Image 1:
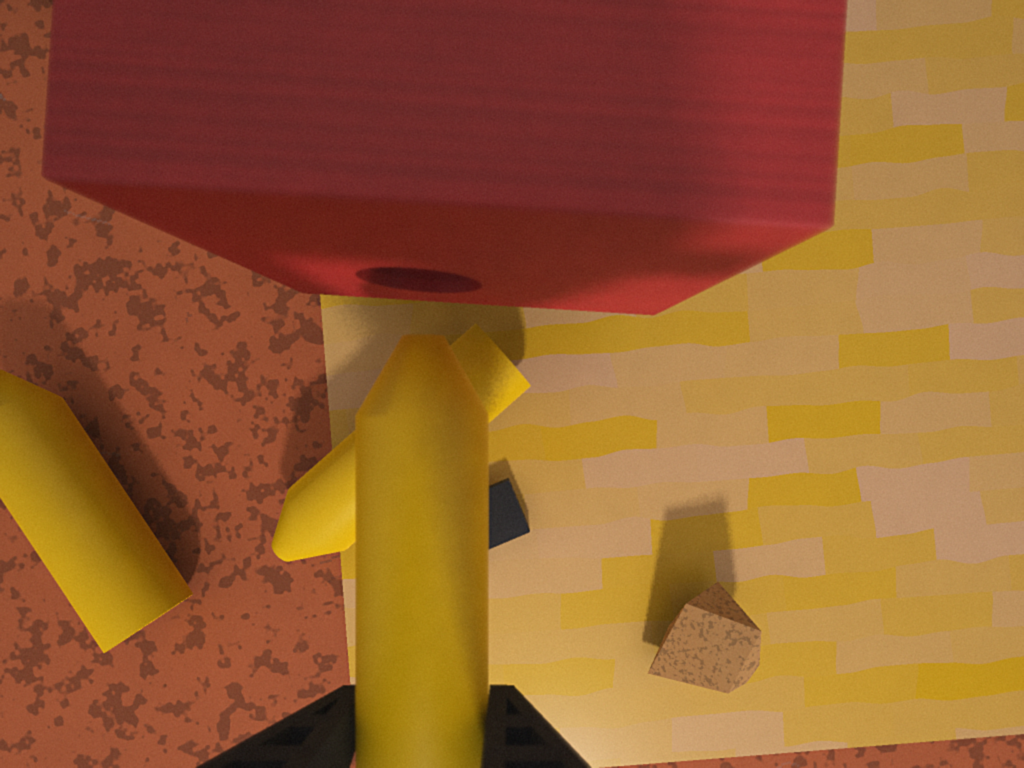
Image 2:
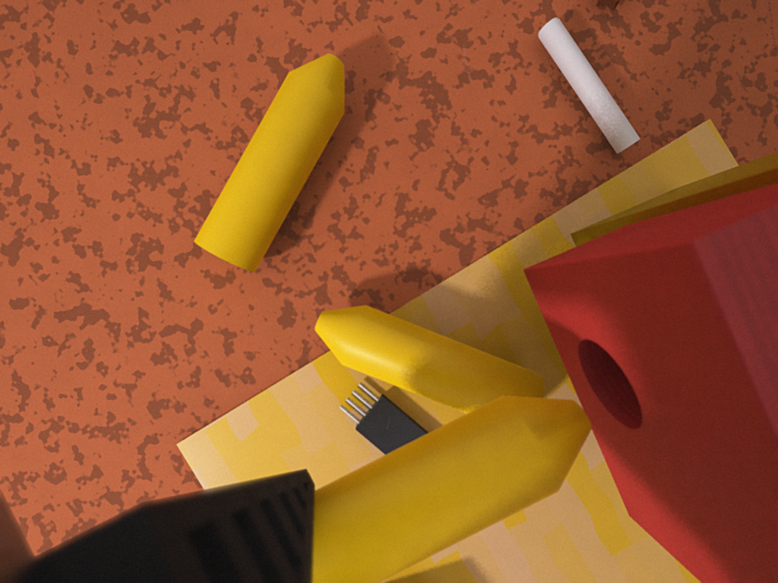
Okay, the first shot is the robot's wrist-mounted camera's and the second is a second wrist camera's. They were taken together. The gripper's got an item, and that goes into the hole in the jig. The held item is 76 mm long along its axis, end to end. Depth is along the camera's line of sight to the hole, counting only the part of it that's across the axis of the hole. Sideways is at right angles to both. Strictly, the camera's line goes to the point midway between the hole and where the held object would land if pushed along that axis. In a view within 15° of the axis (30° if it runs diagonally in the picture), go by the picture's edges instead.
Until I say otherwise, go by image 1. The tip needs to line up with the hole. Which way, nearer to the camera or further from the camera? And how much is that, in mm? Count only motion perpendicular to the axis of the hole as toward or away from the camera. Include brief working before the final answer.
Image 1: tip at (423, 336), hole at (420, 281)
Image 2: tip at (581, 414), hole at (607, 382)
Let g be the gap along the axis, d the offset away from image 1's camera, and s the offset to the right in image 1
s ≈ 1.1 mm
In image 1 it looks 8.7 mm out along the axis: 0.98 g + 0.18 d = 8.7
In image 2 it looks 3.7 mm across the axis (down is positive): -0.54 d + 0.84 s = 3.7
Solving: g = 9.8 mm, d = -5.1 mm
Answer: further, 5.1 mm
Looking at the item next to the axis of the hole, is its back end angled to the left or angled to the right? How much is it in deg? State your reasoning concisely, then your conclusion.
Tip at (423, 336)
50 mm back along its center line: (423, 641)
If it were straight, that would be at (404, 641)
The difference has a component of 19.3 px to the right
At about 6.21 px/mm, that's 19.3 / 6.21 = 3.1 mm
Its back end leans asin(3.1 / 50) = 4° that way, so its tip points to the left
Answer: right, 4°
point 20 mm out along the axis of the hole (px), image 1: (413, 396)
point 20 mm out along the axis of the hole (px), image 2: (526, 417)
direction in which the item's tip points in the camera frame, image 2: [0.89, -0.45, 0.00]
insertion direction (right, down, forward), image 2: [0.92, -0.40, 0.00]
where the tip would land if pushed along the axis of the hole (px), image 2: (623, 396)
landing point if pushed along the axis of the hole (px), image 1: (427, 276)
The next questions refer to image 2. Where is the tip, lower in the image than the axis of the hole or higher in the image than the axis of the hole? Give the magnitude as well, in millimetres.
lower, 3.8 mm
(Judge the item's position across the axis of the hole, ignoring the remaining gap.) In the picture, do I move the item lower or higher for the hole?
Move it higher in the picture.
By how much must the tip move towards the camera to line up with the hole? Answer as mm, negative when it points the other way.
-3.7
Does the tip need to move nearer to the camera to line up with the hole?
no
